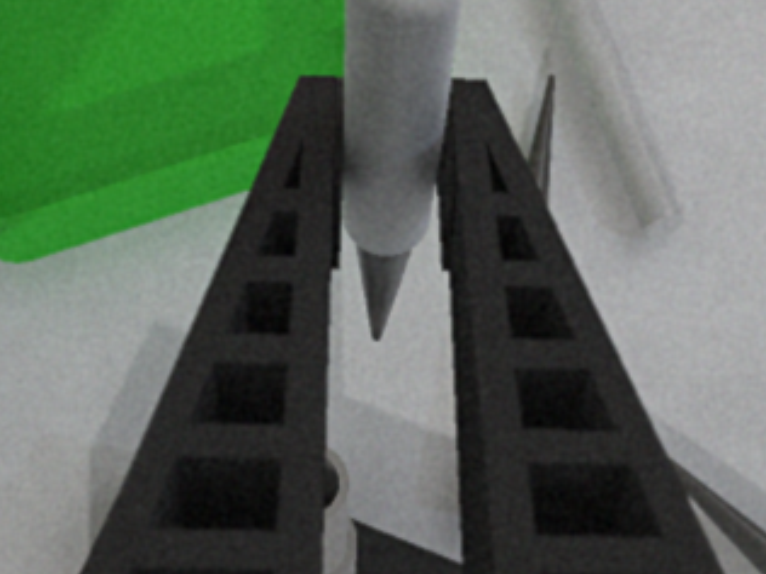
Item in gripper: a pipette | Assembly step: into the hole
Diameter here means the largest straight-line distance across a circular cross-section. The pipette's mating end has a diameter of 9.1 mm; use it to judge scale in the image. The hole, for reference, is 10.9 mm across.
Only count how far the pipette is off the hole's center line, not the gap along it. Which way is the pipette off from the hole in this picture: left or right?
right
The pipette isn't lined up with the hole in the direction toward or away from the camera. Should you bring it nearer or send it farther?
Nearer
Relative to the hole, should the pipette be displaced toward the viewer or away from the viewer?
Toward the viewer
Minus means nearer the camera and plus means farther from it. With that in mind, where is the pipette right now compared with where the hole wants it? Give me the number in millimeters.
+13.9 mm
